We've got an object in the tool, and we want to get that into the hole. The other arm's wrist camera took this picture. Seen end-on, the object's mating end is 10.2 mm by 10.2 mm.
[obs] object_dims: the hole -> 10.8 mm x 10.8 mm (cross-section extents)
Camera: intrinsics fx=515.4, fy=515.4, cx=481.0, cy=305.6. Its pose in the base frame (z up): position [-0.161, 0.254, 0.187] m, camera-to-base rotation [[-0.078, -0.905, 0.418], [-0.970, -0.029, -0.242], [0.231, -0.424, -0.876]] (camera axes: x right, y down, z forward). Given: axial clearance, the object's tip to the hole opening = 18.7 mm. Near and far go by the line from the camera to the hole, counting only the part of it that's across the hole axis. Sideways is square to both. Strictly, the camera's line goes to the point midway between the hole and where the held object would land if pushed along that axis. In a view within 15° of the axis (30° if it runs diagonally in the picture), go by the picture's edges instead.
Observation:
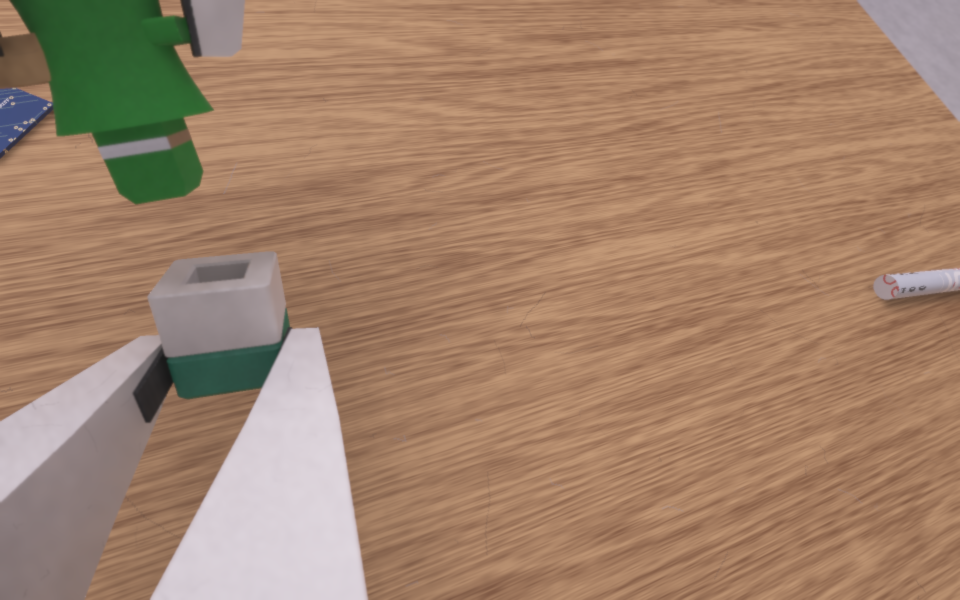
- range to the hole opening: 12.1 cm

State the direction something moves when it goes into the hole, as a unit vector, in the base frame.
[-0.64, -0.14, -0.75]

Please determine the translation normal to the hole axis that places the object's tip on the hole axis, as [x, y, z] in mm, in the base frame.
[9.2, -1.3, -7.6]
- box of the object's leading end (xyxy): [135, 185, 199, 204]
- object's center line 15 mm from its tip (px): x=131, y=102

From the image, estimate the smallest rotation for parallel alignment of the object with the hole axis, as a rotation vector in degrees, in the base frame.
[6, 1, -5]
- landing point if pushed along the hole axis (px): x=195, y=294
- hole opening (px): x=218, y=271

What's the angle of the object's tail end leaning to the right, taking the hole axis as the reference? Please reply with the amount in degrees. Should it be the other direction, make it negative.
-7.1
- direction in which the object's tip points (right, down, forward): [0.13, 0.88, 0.45]

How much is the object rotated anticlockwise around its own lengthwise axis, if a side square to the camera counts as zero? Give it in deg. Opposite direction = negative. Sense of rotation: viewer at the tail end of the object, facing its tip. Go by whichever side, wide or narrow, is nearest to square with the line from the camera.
-22.7
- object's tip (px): x=169, y=194

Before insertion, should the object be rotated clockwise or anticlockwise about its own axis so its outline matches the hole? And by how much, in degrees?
5.9 deg anticlockwise
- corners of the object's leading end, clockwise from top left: x=135, y=204, x=154, y=193, x=199, y=185, x=185, y=196

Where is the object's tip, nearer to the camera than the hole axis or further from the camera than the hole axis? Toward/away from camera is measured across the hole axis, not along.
nearer

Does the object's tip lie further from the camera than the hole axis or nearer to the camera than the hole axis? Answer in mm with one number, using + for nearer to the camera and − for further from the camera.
11
